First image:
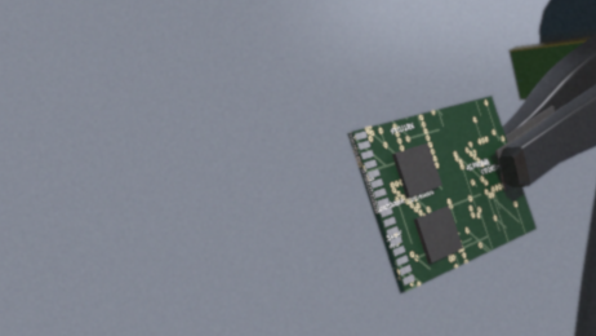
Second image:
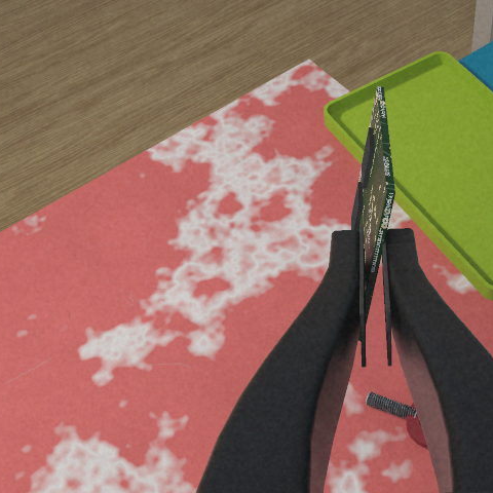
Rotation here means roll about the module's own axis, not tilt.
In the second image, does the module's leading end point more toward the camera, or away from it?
Away
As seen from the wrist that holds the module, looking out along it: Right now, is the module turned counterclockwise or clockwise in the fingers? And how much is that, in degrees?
12° clockwise
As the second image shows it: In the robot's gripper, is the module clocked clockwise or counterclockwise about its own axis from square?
Clockwise
